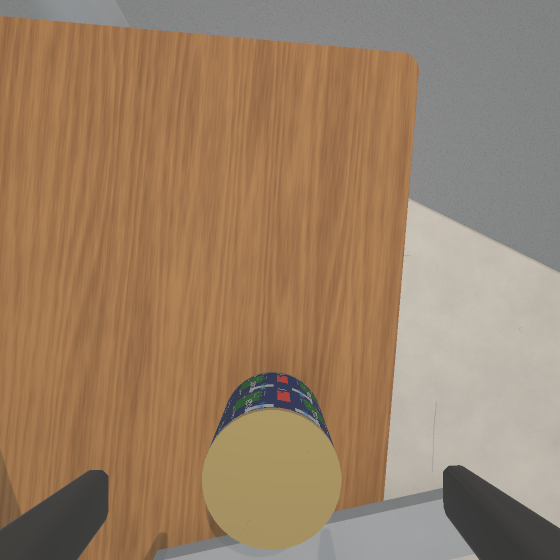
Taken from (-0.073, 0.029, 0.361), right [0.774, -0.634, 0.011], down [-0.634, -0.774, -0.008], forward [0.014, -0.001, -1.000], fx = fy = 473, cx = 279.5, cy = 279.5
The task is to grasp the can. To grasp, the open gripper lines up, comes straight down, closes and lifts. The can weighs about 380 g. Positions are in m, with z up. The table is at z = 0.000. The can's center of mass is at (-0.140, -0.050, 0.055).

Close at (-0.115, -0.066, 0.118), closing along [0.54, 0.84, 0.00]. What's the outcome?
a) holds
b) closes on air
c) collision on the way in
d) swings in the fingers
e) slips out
b
